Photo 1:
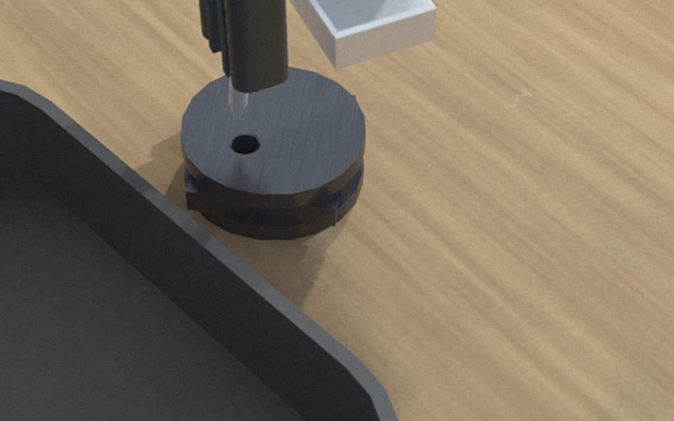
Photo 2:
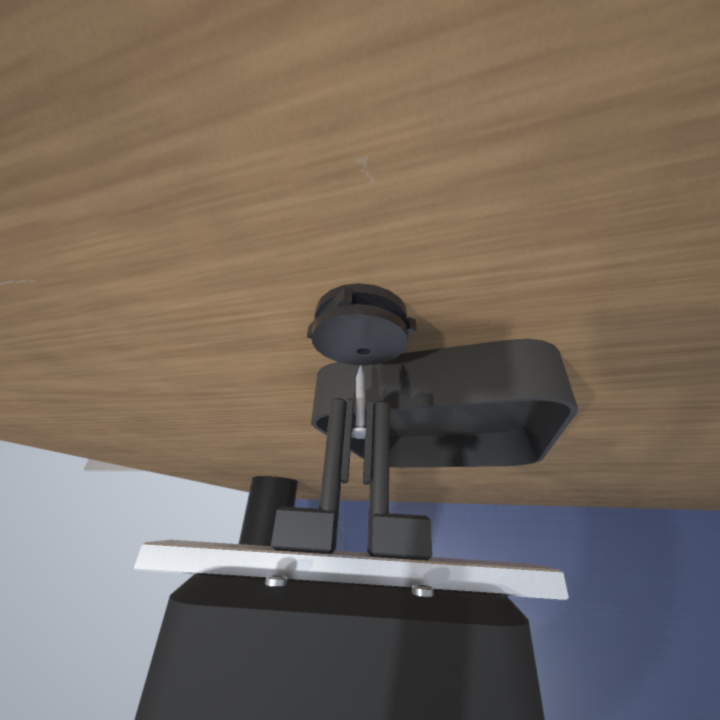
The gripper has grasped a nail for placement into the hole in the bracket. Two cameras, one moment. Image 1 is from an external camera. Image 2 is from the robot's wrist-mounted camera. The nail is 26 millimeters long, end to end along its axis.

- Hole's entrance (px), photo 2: (363, 352)
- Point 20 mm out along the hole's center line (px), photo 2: (361, 402)
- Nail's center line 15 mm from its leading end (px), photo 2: (360, 402)
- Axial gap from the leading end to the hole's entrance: 5 mm
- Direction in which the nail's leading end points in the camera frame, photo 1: [-0.11, 0.65, 0.75]
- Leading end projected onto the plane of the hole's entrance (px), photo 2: (361, 353)
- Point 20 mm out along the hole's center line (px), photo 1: (241, 61)

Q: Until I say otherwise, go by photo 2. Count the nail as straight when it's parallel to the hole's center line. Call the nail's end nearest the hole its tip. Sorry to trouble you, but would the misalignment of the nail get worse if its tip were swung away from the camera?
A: Yes

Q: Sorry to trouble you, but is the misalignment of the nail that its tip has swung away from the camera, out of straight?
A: Yes
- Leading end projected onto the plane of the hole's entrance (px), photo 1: (237, 141)
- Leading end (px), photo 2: (360, 365)
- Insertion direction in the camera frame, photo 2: [0.04, -0.86, 0.51]
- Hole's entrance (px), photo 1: (244, 143)

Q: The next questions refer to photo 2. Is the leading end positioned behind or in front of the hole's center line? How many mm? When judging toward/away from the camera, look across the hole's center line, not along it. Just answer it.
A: 1 mm behind

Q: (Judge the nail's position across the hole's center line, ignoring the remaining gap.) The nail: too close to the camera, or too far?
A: Too far

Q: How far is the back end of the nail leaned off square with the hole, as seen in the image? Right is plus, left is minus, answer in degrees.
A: 2.4°
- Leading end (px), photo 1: (236, 121)
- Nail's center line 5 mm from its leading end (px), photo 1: (237, 102)
